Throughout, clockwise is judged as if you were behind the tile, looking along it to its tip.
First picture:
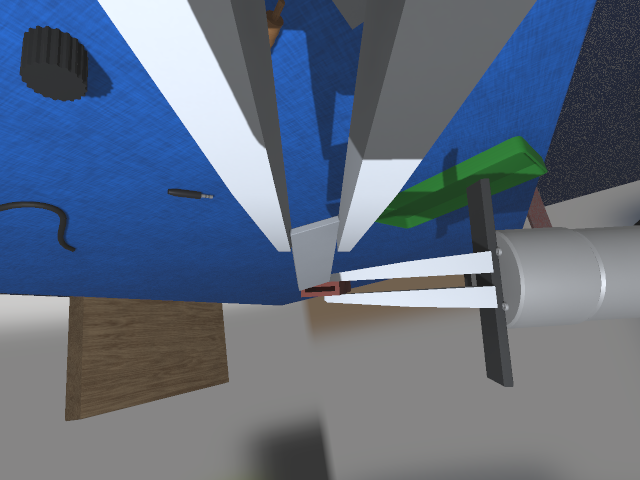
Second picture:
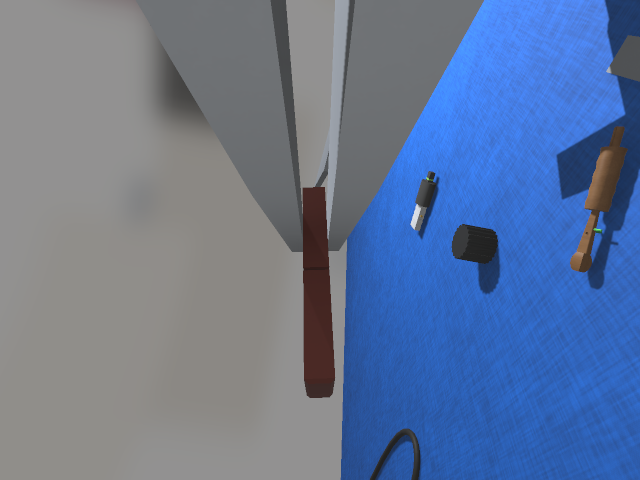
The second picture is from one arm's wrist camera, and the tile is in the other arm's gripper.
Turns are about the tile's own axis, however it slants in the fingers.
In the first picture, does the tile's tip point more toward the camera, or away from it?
away
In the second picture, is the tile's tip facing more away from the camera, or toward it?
toward
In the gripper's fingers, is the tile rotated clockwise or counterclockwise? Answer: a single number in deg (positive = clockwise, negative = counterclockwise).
-18
